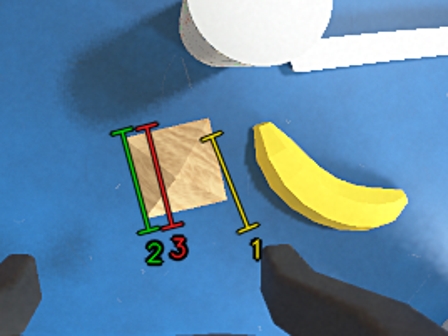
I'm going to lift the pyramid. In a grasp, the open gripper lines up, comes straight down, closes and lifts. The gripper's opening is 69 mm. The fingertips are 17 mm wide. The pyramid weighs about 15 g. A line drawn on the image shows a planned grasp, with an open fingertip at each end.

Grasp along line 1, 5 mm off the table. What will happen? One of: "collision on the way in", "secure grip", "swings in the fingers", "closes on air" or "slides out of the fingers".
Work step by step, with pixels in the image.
Open fingertips: [211, 136] and [248, 228]
Way in: a finger hits the pyramid at [198, 137].
Answer: collision on the way in
